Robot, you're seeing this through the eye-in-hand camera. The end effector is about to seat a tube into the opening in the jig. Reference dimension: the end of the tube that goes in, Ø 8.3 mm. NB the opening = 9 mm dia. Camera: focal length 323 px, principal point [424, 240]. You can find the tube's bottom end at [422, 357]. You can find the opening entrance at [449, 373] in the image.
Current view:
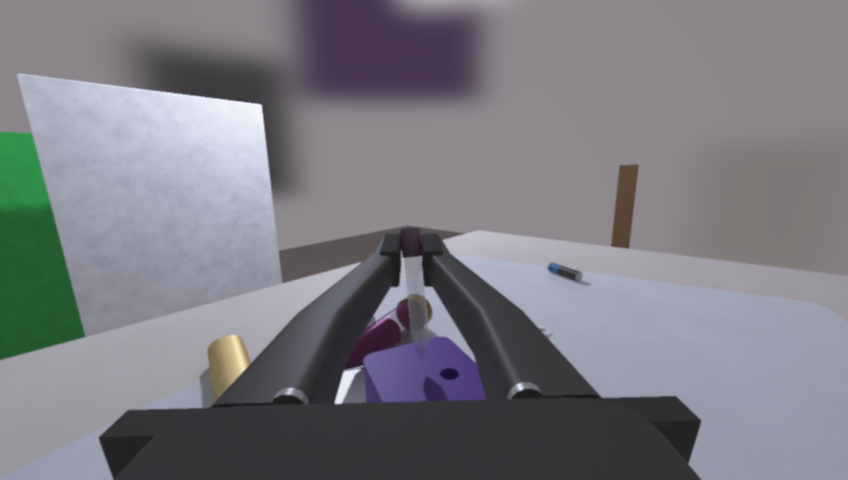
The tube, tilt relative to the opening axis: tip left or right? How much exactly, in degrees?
Right, 5°
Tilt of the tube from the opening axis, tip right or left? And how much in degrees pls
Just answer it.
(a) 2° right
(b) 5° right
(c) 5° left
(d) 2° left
b
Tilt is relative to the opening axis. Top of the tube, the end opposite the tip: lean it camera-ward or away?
Camera-ward
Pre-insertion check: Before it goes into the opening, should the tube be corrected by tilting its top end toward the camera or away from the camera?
Its top end should be tilted 17° toward the camera.
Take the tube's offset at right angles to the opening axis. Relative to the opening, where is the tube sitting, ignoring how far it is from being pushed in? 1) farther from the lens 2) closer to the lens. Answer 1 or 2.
1
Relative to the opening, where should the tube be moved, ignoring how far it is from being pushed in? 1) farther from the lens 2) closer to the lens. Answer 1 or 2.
2
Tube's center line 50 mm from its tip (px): [412, 252]
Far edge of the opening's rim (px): [448, 368]
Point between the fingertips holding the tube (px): [411, 248]
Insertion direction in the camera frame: [0.02, 0.98, 0.21]
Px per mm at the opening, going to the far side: 1.3
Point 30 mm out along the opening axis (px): [449, 313]
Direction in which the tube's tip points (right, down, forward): [0.10, 0.99, -0.08]
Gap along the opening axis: 5.5 mm
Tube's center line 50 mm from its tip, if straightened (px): [419, 255]
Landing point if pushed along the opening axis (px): [422, 368]
